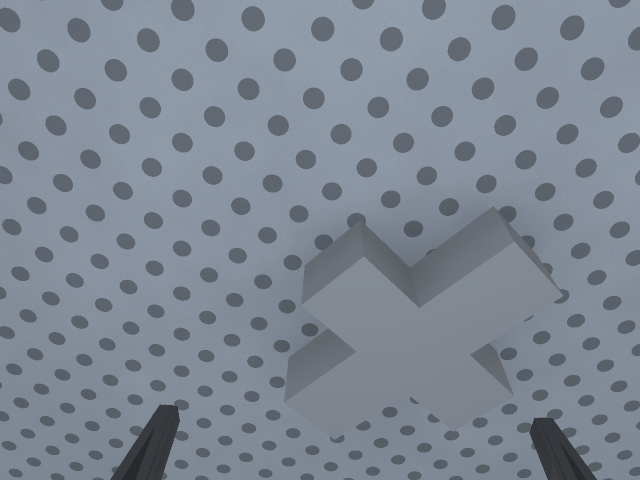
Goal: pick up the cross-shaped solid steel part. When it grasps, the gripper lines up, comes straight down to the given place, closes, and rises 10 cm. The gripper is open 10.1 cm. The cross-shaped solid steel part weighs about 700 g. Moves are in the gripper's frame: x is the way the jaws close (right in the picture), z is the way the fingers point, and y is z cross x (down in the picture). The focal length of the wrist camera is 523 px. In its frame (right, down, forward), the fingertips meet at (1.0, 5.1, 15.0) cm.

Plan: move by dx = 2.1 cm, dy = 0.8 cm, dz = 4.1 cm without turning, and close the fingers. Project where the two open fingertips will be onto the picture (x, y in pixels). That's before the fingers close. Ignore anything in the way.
(267, 341) and (547, 350)

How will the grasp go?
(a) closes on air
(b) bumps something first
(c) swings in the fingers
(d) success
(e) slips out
d

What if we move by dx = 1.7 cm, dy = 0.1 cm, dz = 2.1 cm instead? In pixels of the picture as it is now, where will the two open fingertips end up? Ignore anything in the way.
(248, 364) and (562, 375)
